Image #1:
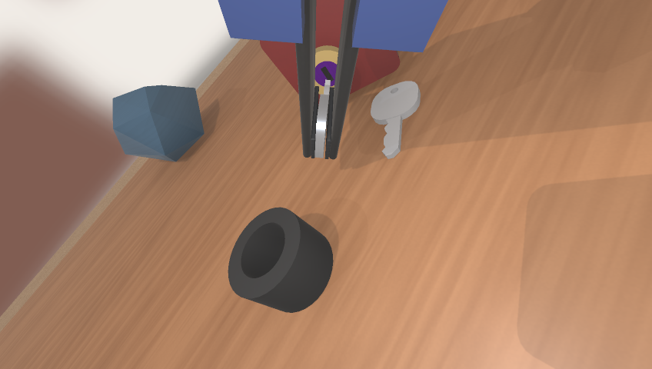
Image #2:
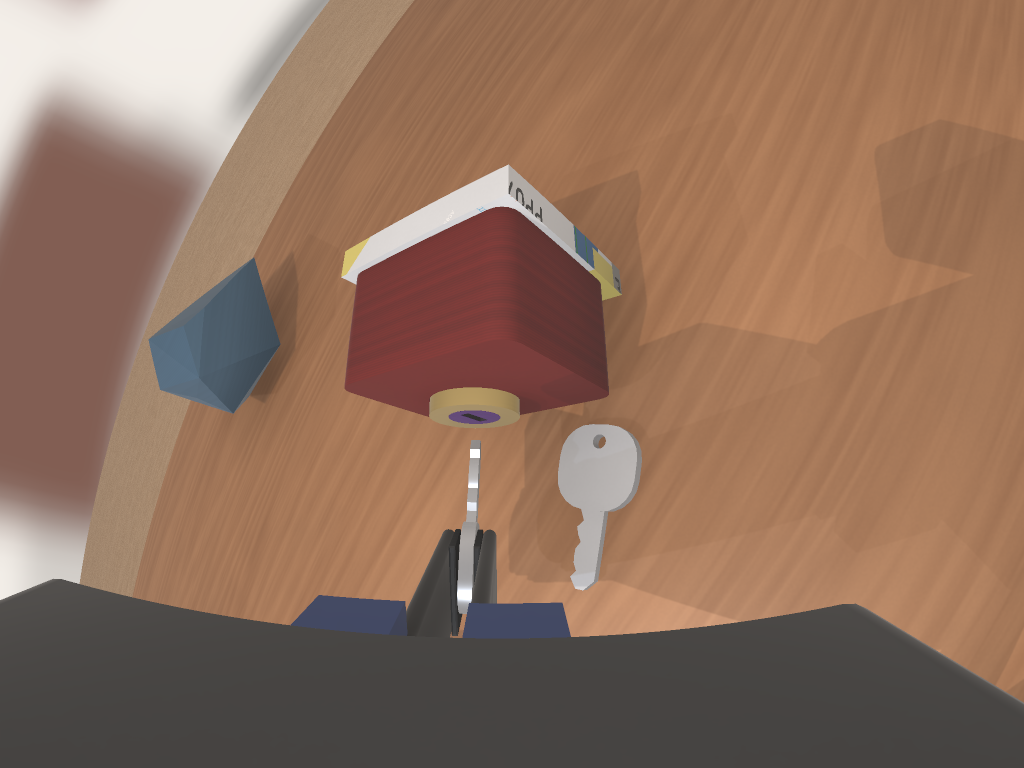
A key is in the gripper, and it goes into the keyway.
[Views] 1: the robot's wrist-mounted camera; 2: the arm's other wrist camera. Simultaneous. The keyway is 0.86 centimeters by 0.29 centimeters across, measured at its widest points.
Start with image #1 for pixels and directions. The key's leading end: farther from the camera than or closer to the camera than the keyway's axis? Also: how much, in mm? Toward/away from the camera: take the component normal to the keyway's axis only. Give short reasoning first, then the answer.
Image #1: tip at (327, 82), keyway at (327, 74)
Image #2: tip at (476, 441), keyway at (474, 417)
Let g be the gap along the axis, d the offset away from image #1's camera, and s the offset to the right in image #1
s ≈ 0.5 mm
In image #1 it looks 3.9 mm out along the axis: 0.51 g + 0.86 d = 3.9
In image #2 it looks 6.4 mm out along the axis: 0.97 g + 0.26 d - 0.02 s = 6.4
Solving: g = 6.4 mm, d = 0.7 mm
Answer: 0.7 mm farther

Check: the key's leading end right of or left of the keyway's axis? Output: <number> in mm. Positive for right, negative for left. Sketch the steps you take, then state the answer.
Tip at (327, 82), keyway at (327, 74)
Gap along the axis ≈ 6.5 mm
Pushed straight in, it lands at (328, 75)
Its miss has a component of 1.0 px right
Scale that way ≈ 1.96 px/mm
Offset = 1.0 / 1.96 = 0.5 mm
Answer: 0.5

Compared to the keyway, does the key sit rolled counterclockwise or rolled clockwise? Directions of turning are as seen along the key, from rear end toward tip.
clockwise
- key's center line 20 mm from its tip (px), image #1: (324, 106)
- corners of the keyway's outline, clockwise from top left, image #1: (320, 69), (325, 66), (334, 79), (329, 82)
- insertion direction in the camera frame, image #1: [0.04, -0.79, 0.61]
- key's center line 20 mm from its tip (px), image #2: (472, 514)
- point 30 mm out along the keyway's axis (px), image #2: (473, 528)
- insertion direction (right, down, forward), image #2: [-0.01, -0.95, 0.32]
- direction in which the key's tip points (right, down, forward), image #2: [0.04, -0.94, 0.35]
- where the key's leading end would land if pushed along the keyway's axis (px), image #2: (476, 418)
